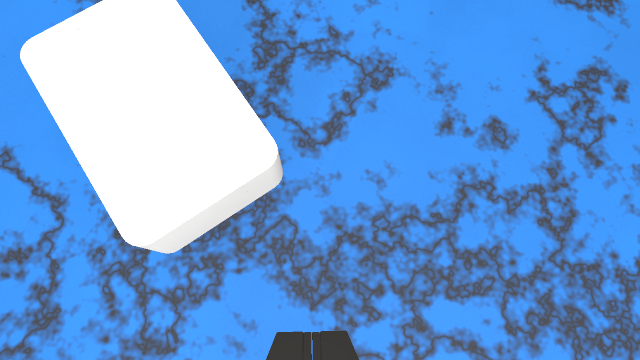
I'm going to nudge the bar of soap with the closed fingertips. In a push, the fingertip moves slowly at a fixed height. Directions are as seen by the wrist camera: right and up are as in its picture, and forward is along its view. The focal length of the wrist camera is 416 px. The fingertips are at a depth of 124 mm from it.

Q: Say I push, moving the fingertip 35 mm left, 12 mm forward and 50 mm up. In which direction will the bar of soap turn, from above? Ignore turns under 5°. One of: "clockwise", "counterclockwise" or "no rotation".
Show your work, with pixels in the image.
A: The push goes from [312, 357] to [206, 190].
In the image, it goes mostly up.
The center of mass is at [159, 115]. Projected to the push's height, it's at [153, 109].
The push's line passes through the center of mass.
Pushing up, through the center of mass, slides it with almost no turn.
Answer: no rotation

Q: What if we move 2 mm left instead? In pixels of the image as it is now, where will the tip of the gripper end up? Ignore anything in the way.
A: [305, 357]
